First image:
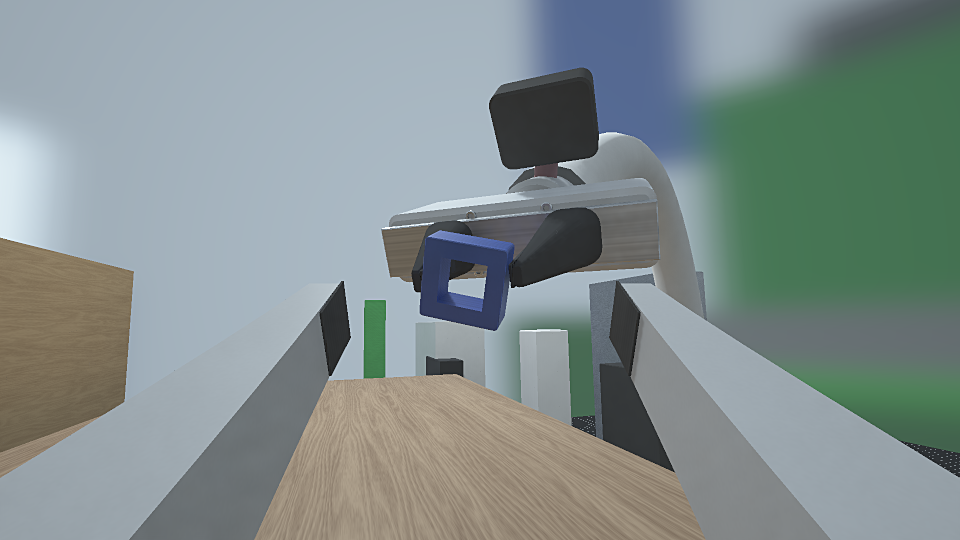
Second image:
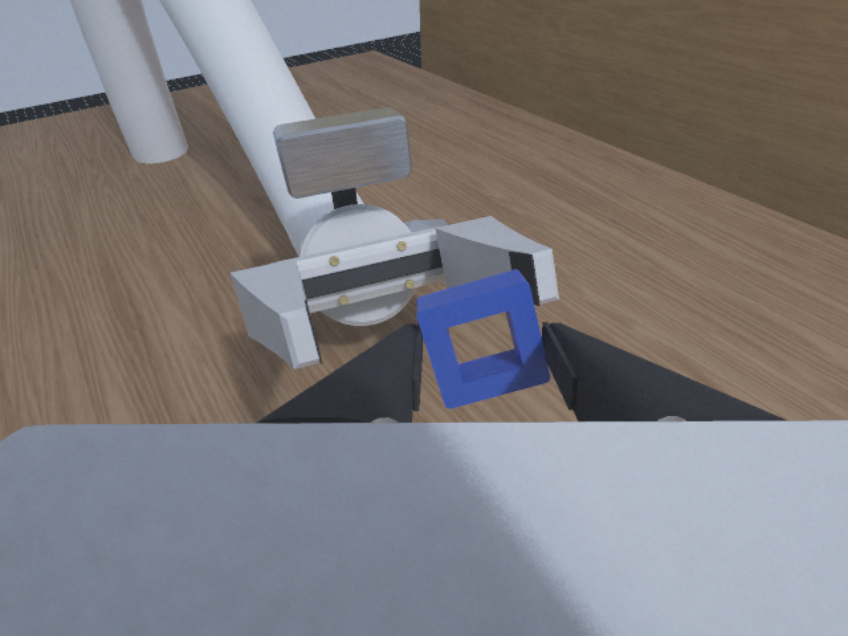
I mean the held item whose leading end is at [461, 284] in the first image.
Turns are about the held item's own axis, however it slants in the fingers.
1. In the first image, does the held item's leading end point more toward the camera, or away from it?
Toward
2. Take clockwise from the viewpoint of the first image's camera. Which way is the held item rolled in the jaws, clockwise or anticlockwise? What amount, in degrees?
Clockwise, 15 degrees
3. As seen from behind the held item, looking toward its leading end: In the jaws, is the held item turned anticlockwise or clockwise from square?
Anticlockwise
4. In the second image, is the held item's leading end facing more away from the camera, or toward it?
Away
